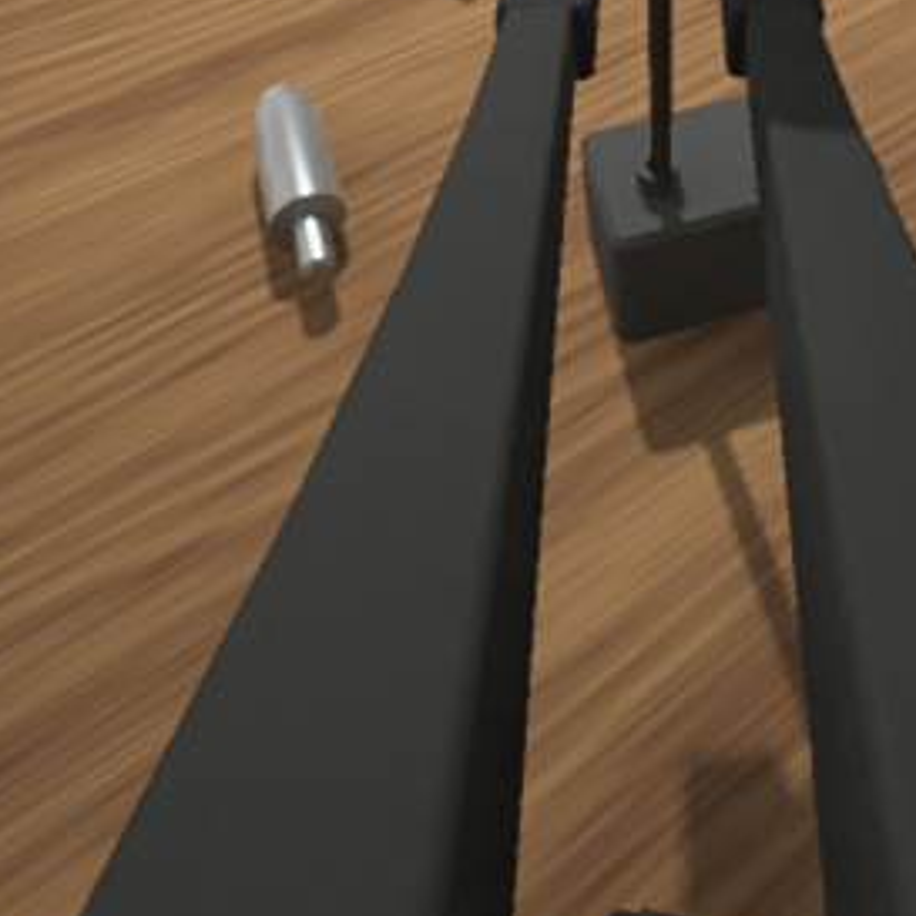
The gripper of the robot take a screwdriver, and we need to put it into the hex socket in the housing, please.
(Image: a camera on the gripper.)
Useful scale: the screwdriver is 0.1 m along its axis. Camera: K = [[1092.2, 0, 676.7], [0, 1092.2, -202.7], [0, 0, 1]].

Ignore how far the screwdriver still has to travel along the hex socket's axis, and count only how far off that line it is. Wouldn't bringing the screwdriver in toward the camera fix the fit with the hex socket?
No

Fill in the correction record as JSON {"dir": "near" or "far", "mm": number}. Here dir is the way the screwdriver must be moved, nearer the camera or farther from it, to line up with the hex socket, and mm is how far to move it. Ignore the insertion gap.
{"dir": "far", "mm": 2.7}

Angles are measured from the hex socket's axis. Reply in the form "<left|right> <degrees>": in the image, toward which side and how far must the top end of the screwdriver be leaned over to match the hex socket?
left 1.8

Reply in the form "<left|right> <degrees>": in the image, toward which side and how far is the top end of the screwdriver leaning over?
right 1.8
